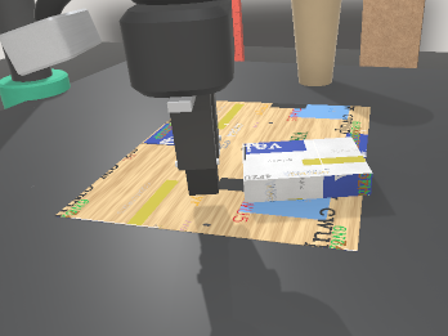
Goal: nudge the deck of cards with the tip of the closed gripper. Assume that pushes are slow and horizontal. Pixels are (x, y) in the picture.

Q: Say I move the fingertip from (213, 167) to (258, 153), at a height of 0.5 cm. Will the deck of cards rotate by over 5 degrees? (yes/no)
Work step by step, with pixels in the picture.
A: In the picture, it goes mostly right.
The center of mass is at (302, 167). Projected to the push's height, it's at (302, 172).
The push's line passes above the center of mass.
Pushing right, above the center of mass, turns it clockwise.
Answer: yes
